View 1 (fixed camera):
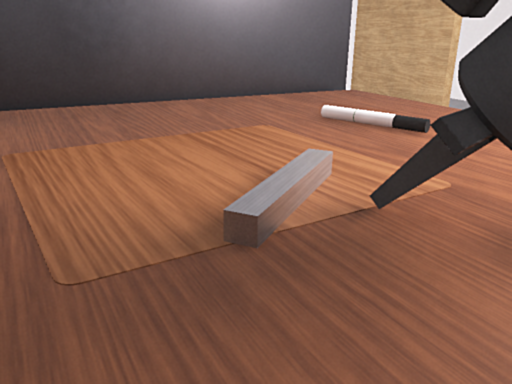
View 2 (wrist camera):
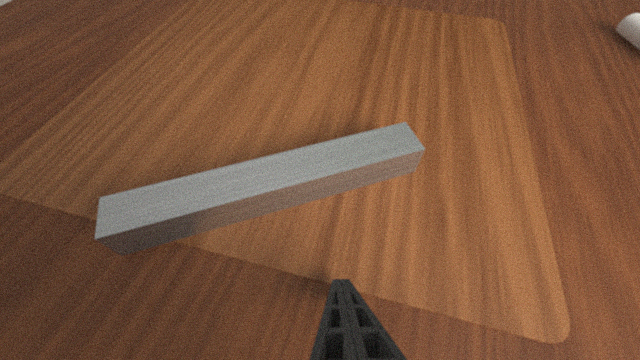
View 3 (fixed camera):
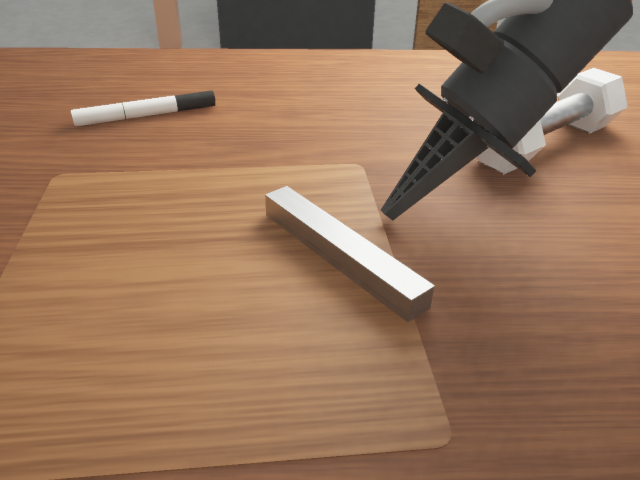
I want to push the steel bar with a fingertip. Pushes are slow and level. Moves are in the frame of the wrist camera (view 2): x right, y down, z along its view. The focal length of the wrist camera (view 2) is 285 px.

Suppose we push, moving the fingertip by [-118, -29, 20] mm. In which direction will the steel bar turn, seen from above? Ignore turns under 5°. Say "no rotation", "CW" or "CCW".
CW
